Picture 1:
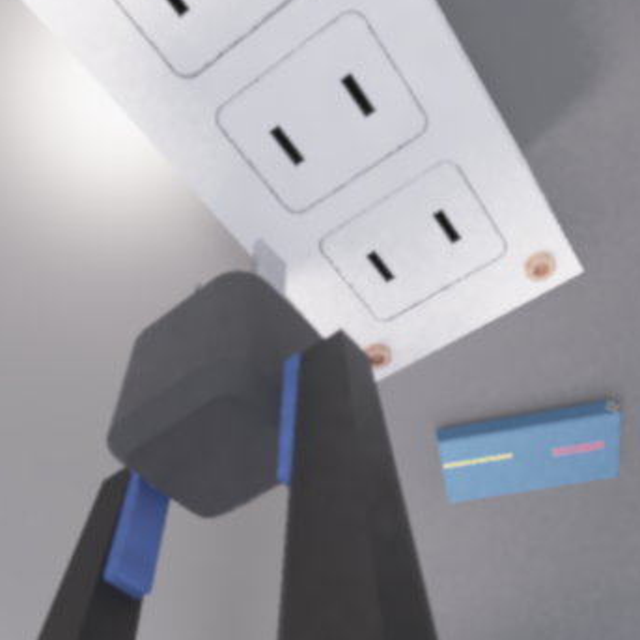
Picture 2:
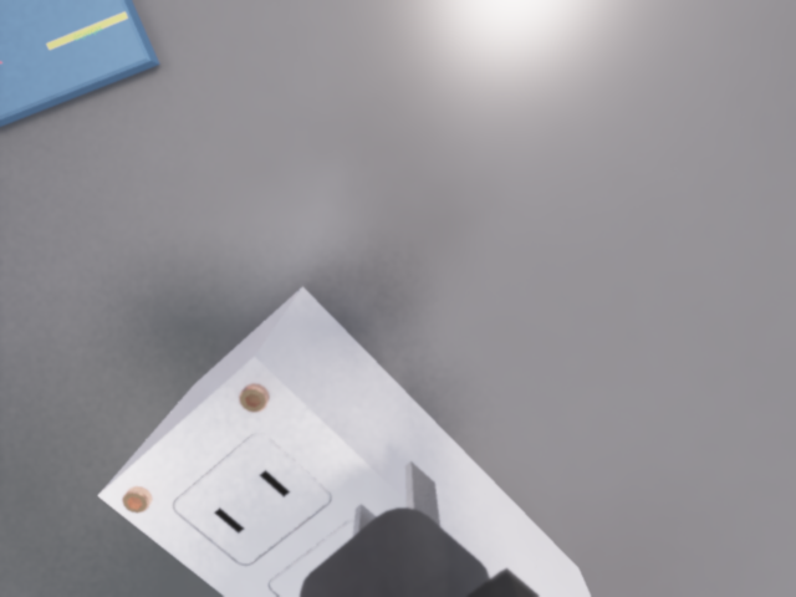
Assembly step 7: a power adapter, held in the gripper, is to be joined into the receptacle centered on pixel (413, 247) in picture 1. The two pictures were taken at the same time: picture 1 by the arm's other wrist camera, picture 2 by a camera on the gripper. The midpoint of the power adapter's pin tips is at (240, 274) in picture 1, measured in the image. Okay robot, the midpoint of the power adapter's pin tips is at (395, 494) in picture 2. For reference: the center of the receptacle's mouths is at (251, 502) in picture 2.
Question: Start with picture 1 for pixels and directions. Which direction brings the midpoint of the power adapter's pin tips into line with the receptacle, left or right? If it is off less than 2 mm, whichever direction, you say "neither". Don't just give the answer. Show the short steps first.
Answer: Tip at (240, 274), receptacle at (413, 247)
Gap along the axis ≈ 4.4 mm
Pushed straight in, it lands at (242, 259)
Its miss has a component of 171.0 px left
Scale that way ≈ 6.06 px/mm
Offset = 171.0 / 6.06 = 28.2 mm
So: right
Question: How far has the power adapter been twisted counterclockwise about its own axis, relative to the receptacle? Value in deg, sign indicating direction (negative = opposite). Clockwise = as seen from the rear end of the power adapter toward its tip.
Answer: +3
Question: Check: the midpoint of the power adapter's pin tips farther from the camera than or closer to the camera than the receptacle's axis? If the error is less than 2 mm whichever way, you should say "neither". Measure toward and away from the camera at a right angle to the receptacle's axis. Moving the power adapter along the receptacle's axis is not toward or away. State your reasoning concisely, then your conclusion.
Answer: Picture 1: tip at (240, 274), receptacle at (413, 247)
Picture 2: tip at (395, 494), receptacle at (251, 502)
Let g be the gap along the axis, d the offset away from picture 1's camera, and s the offset to the right in picture 1
s ≈ -28.2 mm
In picture 1 it looks -2.1 mm out along the axis: 0.52 g + 0.84 d + 0.19 s = -2.1
In picture 2 it looks -9.0 mm out along the axis: 0.66 g - 0.64 d + 0.39 s = -9.0
Solving: g = 4.2 mm, d = 1.3 mm
So: neither
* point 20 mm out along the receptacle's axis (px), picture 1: (428, 318)
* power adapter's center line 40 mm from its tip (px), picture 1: (217, 454)
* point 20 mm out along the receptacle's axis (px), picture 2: (215, 589)
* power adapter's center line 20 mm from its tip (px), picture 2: (395, 585)
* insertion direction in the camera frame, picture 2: [-0.01, -0.28, 0.96]
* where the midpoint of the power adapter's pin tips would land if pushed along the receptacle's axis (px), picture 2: (395, 479)
